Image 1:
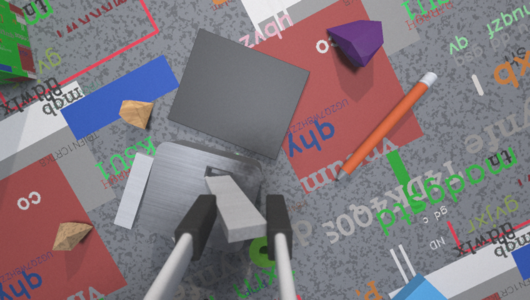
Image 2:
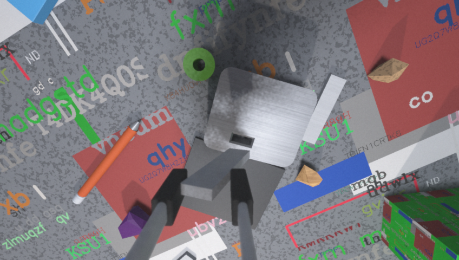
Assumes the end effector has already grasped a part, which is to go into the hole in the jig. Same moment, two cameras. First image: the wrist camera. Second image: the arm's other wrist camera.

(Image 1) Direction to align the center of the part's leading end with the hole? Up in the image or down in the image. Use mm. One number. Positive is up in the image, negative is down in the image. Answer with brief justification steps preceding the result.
Tip at (217, 180), hole at (218, 175)
Gap along the axis ≈ 26.3 mm
Pushed straight in, it lands at (223, 173)
Its miss has a component of 2.0 px up in the image
Scale that way ≈ 1.22 px/mm
Offset = 2.0 / 1.22 = 1.6 mm
Answer: -1.6

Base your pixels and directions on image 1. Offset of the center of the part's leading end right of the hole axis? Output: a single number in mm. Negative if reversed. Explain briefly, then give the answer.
Tip at (217, 180), hole at (218, 175)
Gap along the axis ≈ 26.3 mm
Pushed straight in, it lands at (223, 173)
Its miss has a component of 4.9 px right
Scale that way ≈ 1.24 px/mm
Offset = 4.9 / 1.24 = 4.0 mm
Answer: 4.0

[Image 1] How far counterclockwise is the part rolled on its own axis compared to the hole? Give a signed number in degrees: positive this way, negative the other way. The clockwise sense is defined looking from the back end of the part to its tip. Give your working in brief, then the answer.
Across its tip, its midline runs from (204, 181) to (229, 179)
Matched to the hole, that would run from (205, 178) to (228, 182)
So it's rolled about 16° counterclockwise
Answer: 16

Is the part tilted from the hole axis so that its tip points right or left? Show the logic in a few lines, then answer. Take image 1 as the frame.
Tip at (217, 180)
50 mm back along its center line: (235, 210)
If it were straight, that would be at (198, 201)
The difference has a component of 35.1 px right
At about 2.02 px/mm, that's 35.1 / 2.02 = 17.4 mm
Its back end leans asin(17.4 / 50) = 20° that way, so its tip points left
Answer: left

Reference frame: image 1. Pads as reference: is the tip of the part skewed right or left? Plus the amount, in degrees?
left, 20°

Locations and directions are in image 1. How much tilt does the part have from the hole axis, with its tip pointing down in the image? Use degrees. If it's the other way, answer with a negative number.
-6

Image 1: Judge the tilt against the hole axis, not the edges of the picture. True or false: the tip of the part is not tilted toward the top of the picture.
False
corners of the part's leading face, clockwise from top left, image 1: (204, 177), (229, 175), (229, 183), (204, 185)
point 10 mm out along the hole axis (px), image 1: (216, 177)
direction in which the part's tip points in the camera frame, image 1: [-0.35, -0.17, 0.92]
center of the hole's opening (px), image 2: (241, 140)
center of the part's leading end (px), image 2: (239, 152)
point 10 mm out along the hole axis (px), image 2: (242, 143)
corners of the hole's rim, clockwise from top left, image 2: (233, 133), (252, 139), (250, 146), (231, 141)
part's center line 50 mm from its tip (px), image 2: (214, 175)
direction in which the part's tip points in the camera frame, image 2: [0.35, -0.14, 0.93]
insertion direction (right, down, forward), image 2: [0.00, -0.26, 0.96]
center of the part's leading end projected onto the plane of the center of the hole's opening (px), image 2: (237, 141)
